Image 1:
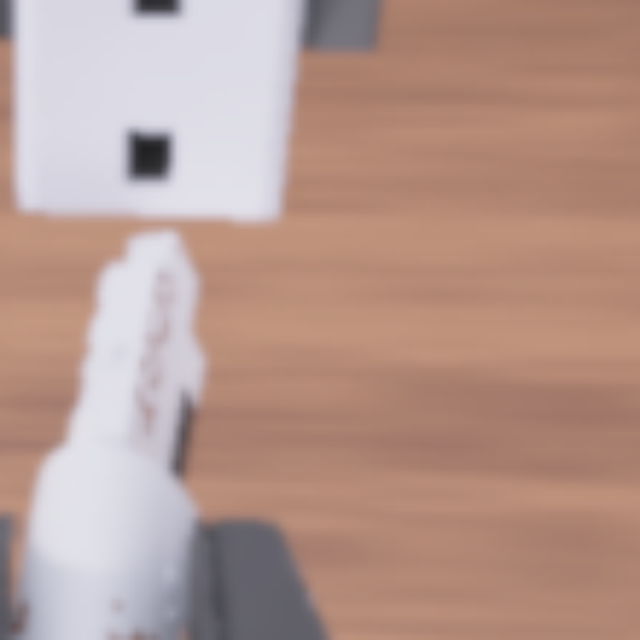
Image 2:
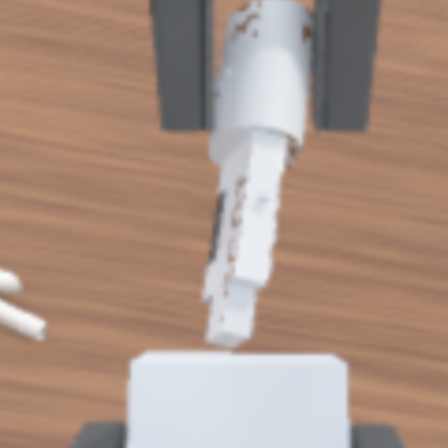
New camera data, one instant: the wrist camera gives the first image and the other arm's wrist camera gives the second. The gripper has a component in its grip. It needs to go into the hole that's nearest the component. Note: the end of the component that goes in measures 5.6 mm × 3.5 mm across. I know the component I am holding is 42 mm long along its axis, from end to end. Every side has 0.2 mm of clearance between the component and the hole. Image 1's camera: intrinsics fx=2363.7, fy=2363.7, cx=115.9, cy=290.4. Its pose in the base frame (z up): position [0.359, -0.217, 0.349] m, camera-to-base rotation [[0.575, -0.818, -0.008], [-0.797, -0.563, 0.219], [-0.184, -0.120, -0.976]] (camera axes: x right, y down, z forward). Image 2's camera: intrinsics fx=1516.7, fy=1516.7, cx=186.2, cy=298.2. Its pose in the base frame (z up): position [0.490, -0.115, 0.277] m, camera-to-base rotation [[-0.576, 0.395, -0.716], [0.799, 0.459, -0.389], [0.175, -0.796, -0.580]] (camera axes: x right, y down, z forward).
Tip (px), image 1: [165, 259]
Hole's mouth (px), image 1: [149, 156]
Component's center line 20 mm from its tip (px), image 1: [128, 461]
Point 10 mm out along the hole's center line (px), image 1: [147, 250]
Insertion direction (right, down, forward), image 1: [0.02, -0.76, 0.65]
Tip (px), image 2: [227, 339]
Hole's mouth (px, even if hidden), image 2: [239, 417]
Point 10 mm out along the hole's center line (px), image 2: [240, 334]
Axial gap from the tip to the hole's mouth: 10 mm
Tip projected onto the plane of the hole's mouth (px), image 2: [227, 420]
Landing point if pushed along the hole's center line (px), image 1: [166, 167]
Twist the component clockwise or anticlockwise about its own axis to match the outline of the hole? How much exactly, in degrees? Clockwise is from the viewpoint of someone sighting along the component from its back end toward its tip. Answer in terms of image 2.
Can't tell exactly from this view: somewhere between 36.0° clockwise and 8.0° clockwise. I'd look again from closer, or from another side.
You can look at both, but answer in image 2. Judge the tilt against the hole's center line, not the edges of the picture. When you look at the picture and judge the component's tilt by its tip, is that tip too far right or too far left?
The tip is too far left.
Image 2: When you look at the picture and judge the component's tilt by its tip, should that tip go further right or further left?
The tip should go further right.
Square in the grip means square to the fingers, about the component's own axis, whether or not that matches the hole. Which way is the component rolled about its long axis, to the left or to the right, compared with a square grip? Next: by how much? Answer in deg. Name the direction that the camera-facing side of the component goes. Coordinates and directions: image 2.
Can't tell exactly from this view: somewhere between 12.0° right and 40.0° right. I'd look again from closer, or from another side.
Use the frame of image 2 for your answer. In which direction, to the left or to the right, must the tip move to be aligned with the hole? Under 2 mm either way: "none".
none
